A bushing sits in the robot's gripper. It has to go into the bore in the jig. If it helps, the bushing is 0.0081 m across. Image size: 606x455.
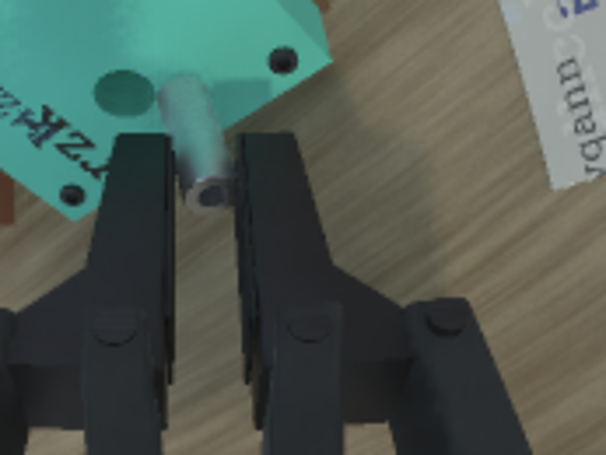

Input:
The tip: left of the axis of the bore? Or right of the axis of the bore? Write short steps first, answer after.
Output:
Tip at (182, 96), bore at (124, 94)
Gap along the axis ≈ 1.2 mm
Pushed straight in, it lands at (182, 91)
Its miss has a component of 57.6 px right
Scale that way ≈ 6.35 px/mm
Offset = 57.6 / 6.35 = 9.1 mm
=> right
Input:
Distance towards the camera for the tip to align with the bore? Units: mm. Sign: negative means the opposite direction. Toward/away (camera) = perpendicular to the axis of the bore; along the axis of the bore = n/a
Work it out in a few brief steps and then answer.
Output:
Tip at (182, 96), bore at (124, 94)
Gap along the axis ≈ 1.2 mm
Pushed straight in, it lands at (182, 91)
Its miss has a component of 5.7 px towards the camera
Scale that way ≈ 4.9 px/mm
Offset = 5.7 / 4.9 = 1.2 mm
=> -1.2
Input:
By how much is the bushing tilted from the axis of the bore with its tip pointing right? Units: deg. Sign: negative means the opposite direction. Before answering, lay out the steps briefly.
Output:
Tip at (182, 96)
20 mm back along its center line: (210, 188)
If it were straight, that would be at (182, 189)
The difference has a component of 28.0 px right
At about 7.31 px/mm, that's 28.0 / 7.31 = 3.8 mm
Its rear end leans asin(3.8 / 20) = 11° that way, so its tip points left
=> -11
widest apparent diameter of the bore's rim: 62 px
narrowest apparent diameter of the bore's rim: 47 px
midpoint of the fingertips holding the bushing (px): (204, 172)
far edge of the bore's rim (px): (124, 117)
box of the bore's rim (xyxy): [93, 70, 155, 117]
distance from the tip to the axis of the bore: 9.1 mm
